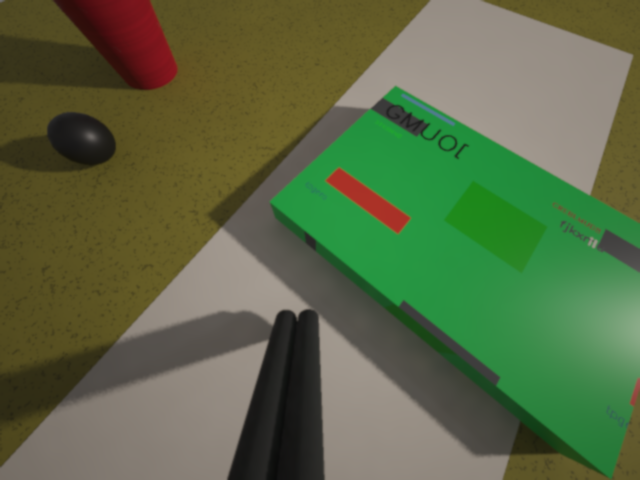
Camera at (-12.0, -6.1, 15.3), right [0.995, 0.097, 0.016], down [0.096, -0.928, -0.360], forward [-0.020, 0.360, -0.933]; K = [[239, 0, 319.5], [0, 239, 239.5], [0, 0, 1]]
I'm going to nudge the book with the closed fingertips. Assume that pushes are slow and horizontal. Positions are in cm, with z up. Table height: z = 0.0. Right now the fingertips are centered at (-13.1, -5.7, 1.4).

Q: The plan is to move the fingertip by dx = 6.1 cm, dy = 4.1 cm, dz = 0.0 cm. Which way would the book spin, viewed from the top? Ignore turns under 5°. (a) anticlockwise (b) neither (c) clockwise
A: b
